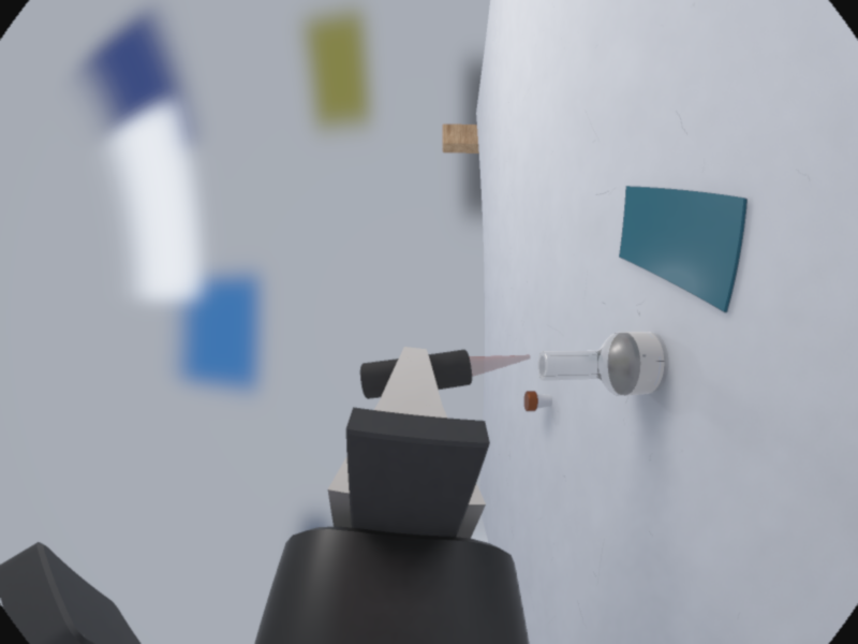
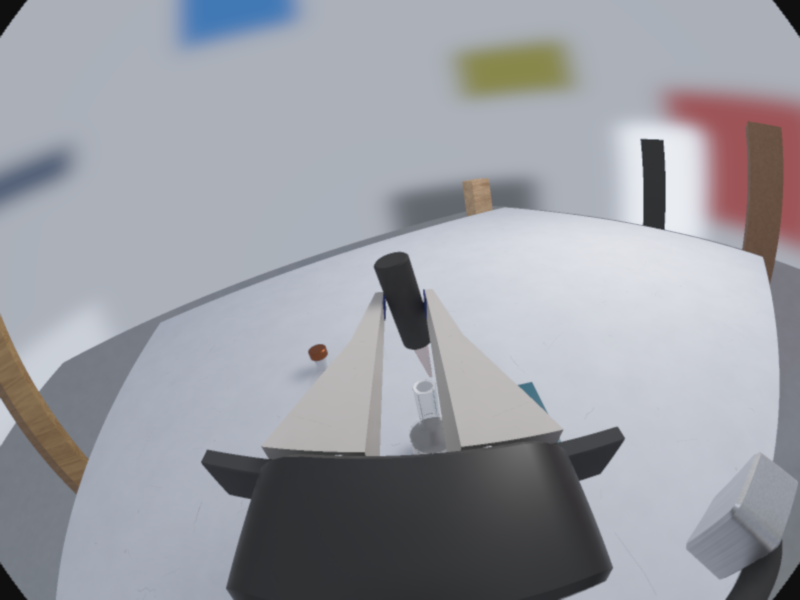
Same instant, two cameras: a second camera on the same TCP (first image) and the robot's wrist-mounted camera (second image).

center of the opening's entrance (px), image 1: (542, 365)
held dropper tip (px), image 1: (529, 356)
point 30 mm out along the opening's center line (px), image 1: (492, 366)
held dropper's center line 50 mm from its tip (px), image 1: (444, 370)
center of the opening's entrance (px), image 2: (424, 386)
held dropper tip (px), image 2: (430, 376)
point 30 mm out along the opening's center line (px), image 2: (418, 354)
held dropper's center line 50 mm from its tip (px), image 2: (412, 323)
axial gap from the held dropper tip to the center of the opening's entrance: 9 mm
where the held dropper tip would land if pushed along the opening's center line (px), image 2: (432, 385)
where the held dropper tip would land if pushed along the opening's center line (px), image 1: (543, 356)

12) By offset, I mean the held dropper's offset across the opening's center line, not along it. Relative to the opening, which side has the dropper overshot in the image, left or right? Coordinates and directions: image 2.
Right

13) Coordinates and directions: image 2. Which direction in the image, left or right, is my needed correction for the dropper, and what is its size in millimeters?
Left, 6 mm

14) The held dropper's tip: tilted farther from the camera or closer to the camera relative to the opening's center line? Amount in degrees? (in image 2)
farther, 7°

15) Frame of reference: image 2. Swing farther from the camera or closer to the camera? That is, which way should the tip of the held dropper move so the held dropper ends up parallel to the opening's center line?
closer

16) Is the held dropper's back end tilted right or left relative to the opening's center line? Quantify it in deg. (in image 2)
left, 7°
